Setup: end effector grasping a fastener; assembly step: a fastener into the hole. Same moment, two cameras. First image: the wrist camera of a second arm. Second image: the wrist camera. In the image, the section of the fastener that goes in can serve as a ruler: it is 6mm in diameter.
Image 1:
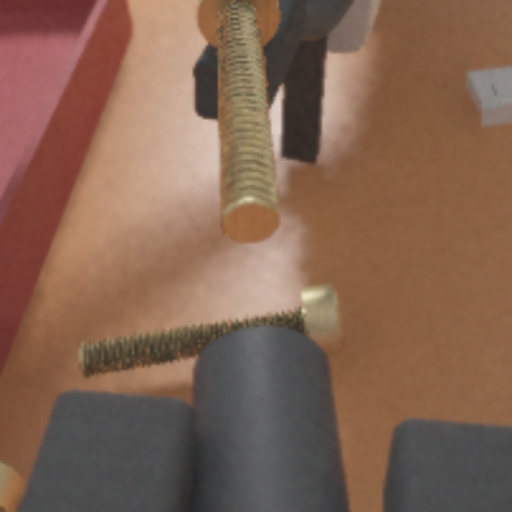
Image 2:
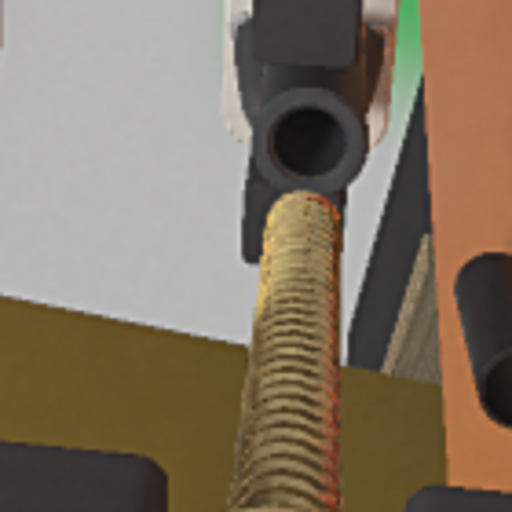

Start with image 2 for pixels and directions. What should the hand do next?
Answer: It's lined up and straight, so push it straight in.
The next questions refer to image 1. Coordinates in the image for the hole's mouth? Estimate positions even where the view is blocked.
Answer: (260, 368)
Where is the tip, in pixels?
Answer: (250, 223)
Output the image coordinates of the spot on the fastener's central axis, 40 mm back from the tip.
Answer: (238, 13)
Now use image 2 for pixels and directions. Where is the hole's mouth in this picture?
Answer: (309, 145)
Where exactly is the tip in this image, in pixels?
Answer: (304, 224)
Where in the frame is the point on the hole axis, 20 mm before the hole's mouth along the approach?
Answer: (302, 252)
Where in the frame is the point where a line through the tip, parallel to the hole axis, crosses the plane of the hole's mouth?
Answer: (309, 143)
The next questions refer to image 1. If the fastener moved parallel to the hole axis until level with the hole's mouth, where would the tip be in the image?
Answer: (258, 368)
